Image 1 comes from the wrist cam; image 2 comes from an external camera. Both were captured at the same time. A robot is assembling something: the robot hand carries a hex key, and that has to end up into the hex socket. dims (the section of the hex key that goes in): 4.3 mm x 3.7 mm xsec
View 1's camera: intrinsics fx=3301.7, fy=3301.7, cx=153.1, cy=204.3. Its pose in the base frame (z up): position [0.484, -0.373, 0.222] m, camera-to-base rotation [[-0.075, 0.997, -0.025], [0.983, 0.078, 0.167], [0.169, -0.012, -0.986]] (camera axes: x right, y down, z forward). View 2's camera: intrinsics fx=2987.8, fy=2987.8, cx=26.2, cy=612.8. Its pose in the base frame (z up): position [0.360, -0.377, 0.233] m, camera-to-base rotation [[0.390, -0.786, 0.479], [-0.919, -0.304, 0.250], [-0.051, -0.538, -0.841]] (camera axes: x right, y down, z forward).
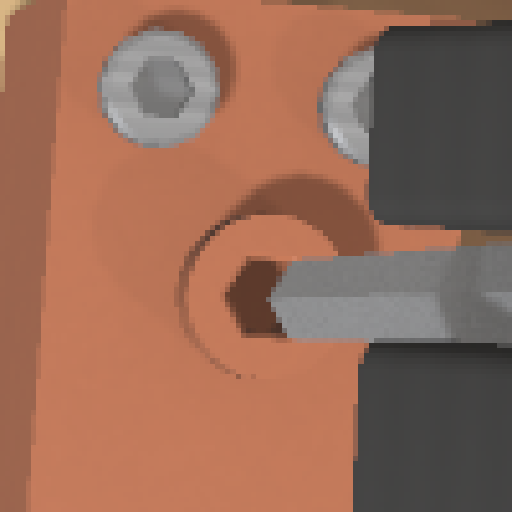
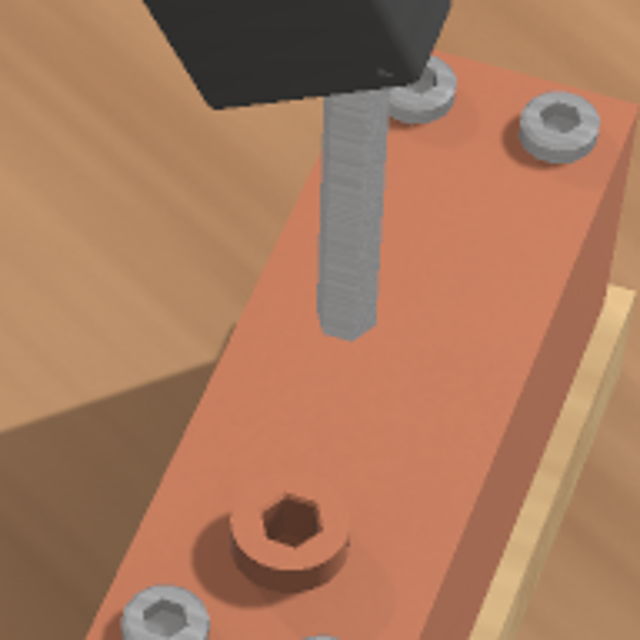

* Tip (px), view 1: (311, 300)
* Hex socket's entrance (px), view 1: (269, 296)
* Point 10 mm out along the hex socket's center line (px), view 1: (307, 299)
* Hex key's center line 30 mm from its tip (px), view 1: (482, 296)
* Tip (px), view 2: (346, 319)
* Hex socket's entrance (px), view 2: (290, 520)
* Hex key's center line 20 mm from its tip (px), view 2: (355, 129)
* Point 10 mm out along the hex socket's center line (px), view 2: (293, 444)
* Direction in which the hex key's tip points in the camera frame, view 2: [0.06, 0.52, 0.85]
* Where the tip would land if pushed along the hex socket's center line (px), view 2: (332, 533)
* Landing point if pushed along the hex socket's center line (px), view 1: (208, 292)
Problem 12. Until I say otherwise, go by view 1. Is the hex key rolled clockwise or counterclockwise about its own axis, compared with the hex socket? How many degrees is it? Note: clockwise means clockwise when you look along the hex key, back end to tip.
Counterclockwise, 2°
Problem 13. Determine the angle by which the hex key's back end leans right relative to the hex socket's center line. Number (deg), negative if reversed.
0
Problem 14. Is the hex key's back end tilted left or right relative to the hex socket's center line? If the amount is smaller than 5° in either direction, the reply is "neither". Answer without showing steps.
neither
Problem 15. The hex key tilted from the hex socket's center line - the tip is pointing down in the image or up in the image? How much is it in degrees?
Down, 1°
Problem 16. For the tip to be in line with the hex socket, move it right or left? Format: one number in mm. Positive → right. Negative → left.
3.4
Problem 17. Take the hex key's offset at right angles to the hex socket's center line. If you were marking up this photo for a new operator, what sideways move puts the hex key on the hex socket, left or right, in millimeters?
Right, 3.4 mm
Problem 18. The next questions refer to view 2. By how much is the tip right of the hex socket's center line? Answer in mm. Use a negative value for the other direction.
3.3
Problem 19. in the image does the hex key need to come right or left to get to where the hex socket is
left
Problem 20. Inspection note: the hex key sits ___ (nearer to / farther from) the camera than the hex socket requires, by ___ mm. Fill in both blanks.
Nearer to, 1.0 mm
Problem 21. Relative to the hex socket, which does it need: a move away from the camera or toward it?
away
